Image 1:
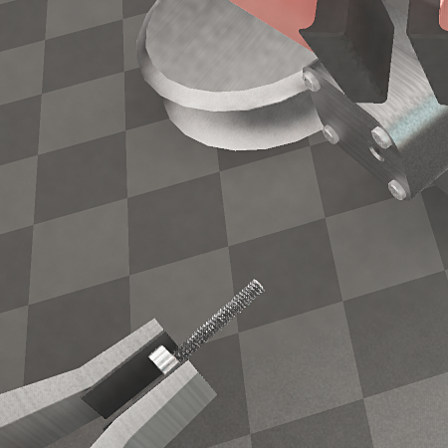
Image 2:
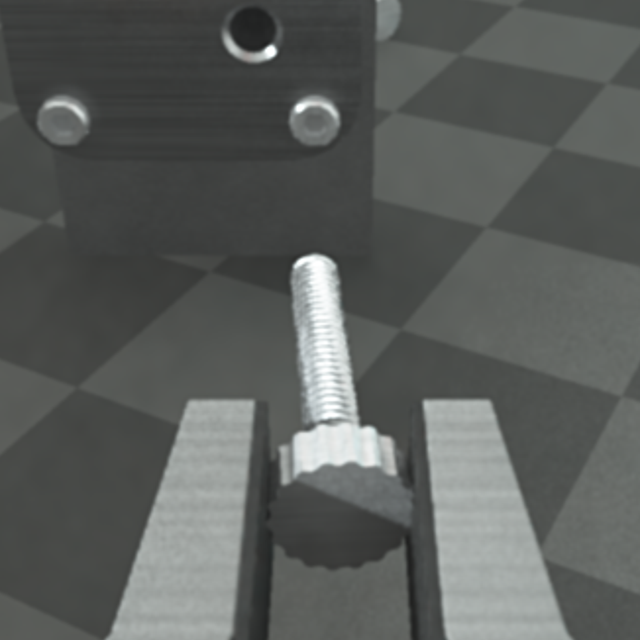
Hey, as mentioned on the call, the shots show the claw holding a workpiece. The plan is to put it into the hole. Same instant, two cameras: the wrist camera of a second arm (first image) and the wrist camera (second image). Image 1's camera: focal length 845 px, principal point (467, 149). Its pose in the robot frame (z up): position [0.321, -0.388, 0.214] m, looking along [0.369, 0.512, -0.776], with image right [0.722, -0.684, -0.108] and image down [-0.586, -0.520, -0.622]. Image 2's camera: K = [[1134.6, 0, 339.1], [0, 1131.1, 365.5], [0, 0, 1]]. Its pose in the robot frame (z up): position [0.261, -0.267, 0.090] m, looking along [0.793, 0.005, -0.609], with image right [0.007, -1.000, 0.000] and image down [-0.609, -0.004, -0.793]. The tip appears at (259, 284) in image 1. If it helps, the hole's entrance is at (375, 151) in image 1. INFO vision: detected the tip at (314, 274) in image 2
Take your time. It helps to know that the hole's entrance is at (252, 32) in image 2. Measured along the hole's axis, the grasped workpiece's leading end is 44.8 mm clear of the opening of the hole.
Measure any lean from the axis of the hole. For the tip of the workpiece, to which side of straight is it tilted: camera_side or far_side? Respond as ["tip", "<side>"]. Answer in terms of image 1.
["tip", "far_side"]

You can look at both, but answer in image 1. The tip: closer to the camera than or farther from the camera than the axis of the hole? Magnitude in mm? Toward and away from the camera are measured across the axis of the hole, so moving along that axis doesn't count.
closer, 1.7 mm

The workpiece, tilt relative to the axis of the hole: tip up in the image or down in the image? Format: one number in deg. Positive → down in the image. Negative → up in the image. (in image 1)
-3
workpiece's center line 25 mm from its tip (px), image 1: (176, 358)
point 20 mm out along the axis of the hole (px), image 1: (316, 197)
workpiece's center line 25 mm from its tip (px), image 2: (336, 474)
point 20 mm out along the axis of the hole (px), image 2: (240, 108)
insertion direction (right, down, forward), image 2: [0.00, -0.61, 0.79]
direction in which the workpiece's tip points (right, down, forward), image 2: [-0.08, -0.59, 0.80]
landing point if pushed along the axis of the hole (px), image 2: (321, 62)
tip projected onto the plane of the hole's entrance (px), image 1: (396, 174)

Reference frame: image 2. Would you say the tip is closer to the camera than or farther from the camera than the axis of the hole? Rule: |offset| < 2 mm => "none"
farther
